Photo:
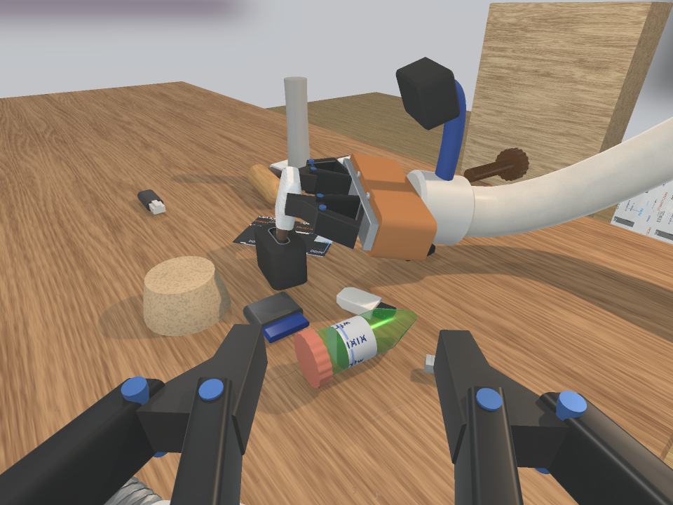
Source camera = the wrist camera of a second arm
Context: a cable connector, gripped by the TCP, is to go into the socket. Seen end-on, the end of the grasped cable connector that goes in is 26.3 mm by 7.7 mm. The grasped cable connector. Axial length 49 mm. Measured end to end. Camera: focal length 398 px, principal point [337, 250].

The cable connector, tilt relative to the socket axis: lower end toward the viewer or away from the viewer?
away
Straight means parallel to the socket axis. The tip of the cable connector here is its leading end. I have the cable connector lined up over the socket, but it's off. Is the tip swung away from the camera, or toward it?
Away from the camera.
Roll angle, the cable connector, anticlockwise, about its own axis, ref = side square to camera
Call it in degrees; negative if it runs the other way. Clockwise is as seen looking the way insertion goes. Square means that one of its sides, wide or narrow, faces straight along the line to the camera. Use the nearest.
+9
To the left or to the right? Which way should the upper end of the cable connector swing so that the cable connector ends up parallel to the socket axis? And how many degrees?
13 degrees left
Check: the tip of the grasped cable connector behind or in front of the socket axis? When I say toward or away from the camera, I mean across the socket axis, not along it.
behind
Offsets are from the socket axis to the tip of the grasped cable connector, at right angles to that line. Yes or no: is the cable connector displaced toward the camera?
No
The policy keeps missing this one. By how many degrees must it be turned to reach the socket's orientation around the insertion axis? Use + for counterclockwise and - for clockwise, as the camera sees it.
18°
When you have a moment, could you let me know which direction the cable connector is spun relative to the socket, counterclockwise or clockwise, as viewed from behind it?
Clockwise
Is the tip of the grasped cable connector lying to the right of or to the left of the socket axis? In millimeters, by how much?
2.0 mm right
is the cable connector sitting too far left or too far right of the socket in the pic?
too far right
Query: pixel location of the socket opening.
[278, 235]
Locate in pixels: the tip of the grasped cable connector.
[281, 229]
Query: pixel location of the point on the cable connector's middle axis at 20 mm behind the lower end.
[285, 208]
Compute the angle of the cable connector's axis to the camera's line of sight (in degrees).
53
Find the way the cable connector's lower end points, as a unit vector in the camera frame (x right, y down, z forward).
[-0.26, 0.75, 0.61]
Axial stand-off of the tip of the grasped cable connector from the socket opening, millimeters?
2.8 mm
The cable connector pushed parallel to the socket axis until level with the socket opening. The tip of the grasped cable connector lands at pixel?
[281, 232]
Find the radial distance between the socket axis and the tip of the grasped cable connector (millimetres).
4.3
